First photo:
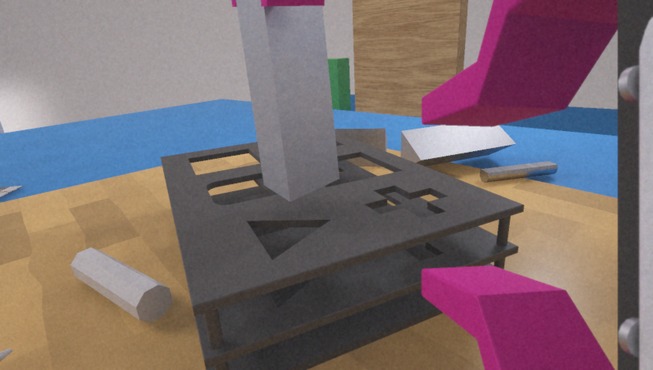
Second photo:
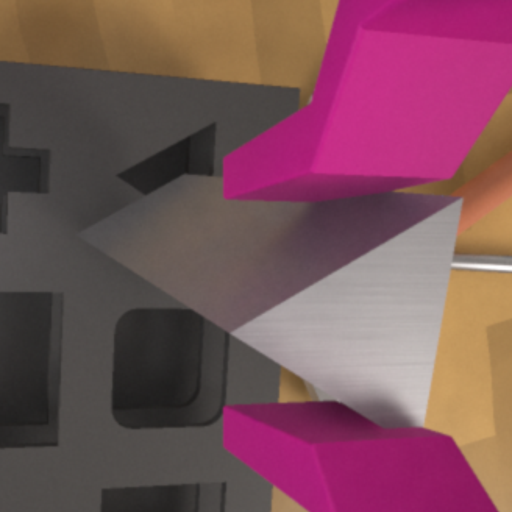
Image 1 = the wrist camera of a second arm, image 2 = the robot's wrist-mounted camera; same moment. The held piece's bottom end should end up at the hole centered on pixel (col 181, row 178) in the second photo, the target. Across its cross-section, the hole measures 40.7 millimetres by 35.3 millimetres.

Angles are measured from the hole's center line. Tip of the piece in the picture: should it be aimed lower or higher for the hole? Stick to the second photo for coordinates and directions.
lower
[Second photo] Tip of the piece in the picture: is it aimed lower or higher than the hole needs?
higher
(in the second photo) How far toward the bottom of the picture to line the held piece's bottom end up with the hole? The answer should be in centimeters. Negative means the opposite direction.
-1.79
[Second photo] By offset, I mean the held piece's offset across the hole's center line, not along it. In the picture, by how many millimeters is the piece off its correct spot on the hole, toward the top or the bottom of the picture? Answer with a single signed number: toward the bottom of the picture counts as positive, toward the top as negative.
+17.9 mm
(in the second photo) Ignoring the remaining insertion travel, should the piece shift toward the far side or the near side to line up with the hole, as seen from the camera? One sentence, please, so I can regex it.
It should shift toward the far side.
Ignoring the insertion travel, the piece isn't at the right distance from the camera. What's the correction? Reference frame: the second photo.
Move it farther from the camera.
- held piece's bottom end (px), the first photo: (298, 187)
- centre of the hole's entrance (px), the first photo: (283, 231)
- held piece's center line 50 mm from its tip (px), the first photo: (284, 83)
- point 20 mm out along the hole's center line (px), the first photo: (279, 189)
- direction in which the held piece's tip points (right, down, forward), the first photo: [0.10, 0.96, 0.25]
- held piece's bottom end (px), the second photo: (145, 235)
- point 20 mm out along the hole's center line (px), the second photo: (205, 174)
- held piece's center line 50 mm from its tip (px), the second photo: (209, 262)
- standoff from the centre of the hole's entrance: 1.13 cm
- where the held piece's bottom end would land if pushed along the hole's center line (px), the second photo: (135, 235)
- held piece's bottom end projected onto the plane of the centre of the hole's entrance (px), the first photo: (299, 208)
